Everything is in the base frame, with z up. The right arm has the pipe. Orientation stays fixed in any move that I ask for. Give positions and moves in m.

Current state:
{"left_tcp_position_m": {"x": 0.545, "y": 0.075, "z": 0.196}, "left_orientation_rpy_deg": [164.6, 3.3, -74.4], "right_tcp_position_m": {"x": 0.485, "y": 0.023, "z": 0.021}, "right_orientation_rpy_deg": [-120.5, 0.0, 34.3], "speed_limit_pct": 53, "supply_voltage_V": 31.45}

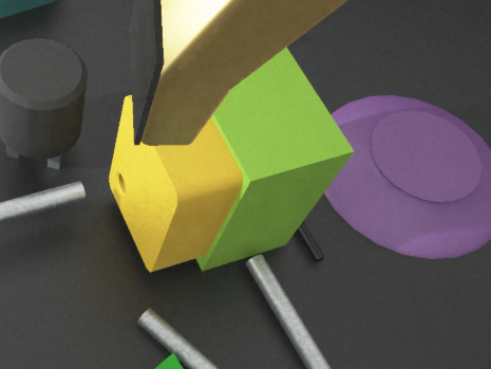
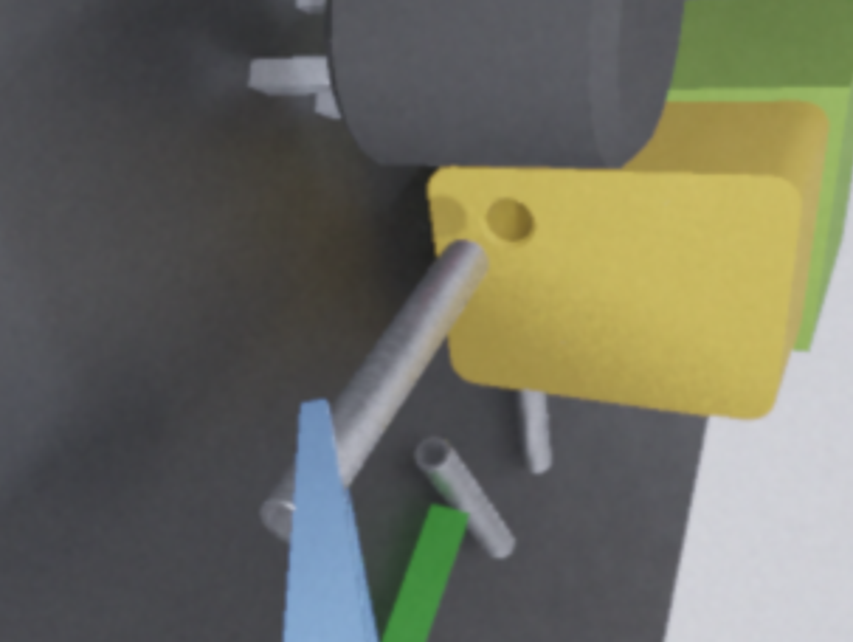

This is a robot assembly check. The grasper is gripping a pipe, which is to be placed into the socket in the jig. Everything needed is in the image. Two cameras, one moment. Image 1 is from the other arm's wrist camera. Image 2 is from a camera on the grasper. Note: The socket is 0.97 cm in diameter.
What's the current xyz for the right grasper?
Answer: {"x": 0.485, "y": 0.023, "z": 0.021}
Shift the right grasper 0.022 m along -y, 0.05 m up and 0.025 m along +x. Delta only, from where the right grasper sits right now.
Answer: {"x": 0.025, "y": -0.022, "z": 0.050}
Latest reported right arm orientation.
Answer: [-120.5, 0.0, 34.3]
